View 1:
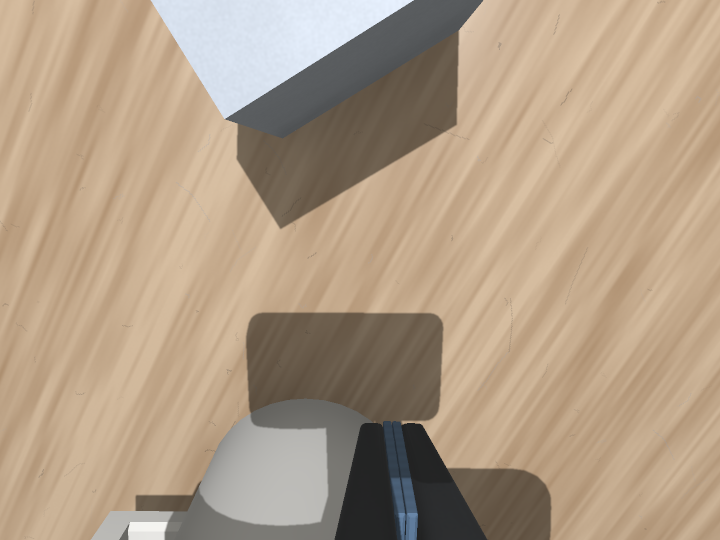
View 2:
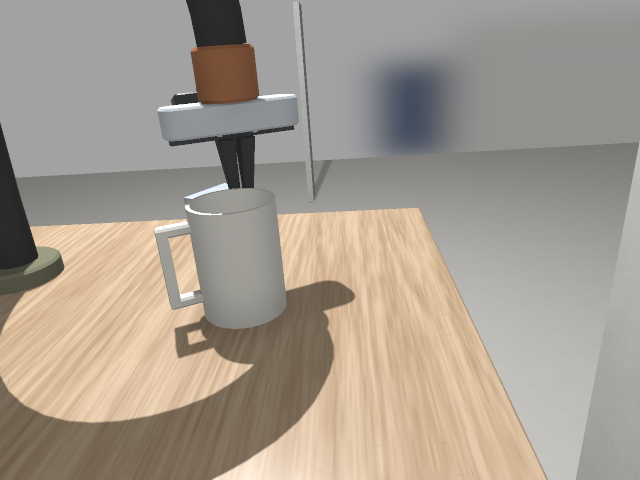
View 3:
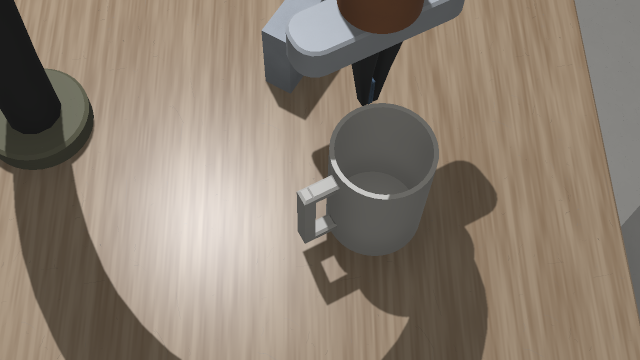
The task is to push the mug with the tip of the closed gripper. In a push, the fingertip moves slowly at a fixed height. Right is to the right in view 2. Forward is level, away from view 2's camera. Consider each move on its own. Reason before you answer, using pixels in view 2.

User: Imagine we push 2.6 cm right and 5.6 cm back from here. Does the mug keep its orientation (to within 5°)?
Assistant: Center of mass: (233, 264)
Path: (245, 219) to (264, 237)
Looking along the push, its line passes 3.2 cm left of the center of mass.
Pushing on the left turns it clockwise.
Answer: No.

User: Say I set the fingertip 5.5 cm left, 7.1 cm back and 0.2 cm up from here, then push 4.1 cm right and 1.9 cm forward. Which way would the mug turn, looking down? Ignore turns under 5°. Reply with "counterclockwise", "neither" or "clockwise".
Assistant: Center of mass: (233, 264)
Path: (172, 247) to (222, 236)
Looking along the push, its line passes 2.2 cm left of the center of mass.
Pushing on the left turns it clockwise.
Answer: clockwise
